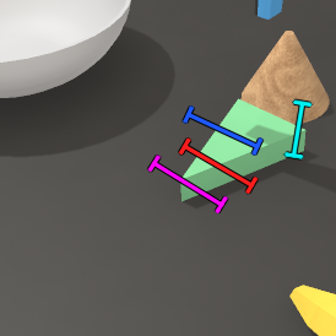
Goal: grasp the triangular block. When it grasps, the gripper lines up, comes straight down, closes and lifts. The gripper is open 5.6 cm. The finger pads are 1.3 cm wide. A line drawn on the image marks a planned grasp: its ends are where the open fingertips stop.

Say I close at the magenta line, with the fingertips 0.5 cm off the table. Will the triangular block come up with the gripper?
Yes.
